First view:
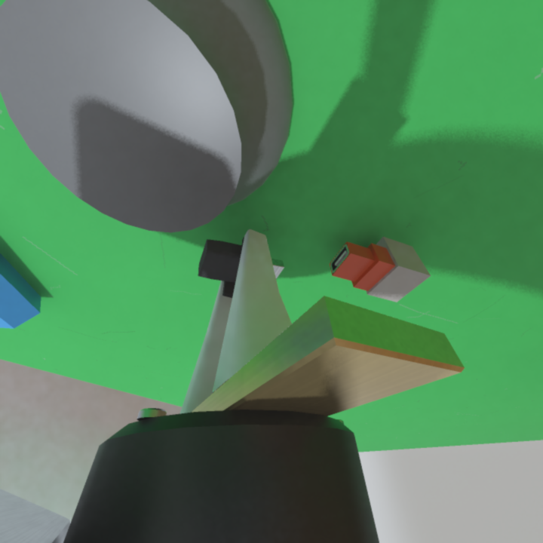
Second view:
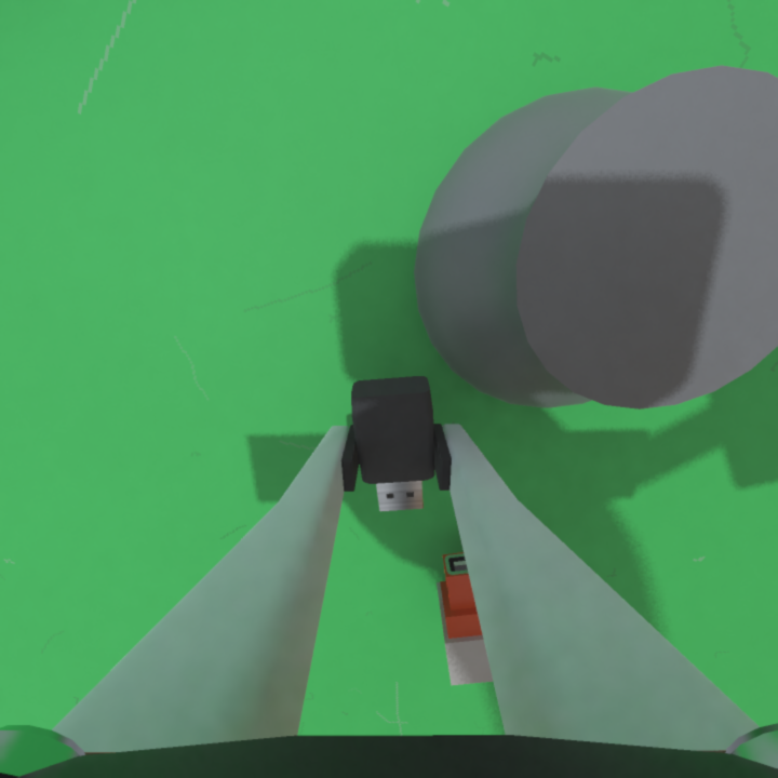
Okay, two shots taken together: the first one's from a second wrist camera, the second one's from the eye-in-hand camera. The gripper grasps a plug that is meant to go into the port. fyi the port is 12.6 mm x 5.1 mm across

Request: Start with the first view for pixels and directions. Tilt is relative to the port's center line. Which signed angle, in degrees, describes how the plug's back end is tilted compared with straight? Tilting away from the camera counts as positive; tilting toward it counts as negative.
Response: -11°

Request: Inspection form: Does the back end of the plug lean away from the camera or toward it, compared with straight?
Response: The back end leans 11° toward the camera.

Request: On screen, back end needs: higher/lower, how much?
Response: Higher, 3°

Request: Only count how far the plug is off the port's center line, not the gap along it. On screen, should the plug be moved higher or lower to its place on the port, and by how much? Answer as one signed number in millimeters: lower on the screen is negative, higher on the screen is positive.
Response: +13.7 mm

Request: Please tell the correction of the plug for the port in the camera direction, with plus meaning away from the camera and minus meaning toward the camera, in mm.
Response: -10.5 mm

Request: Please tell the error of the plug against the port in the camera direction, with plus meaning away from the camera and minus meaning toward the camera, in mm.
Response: +10.5 mm
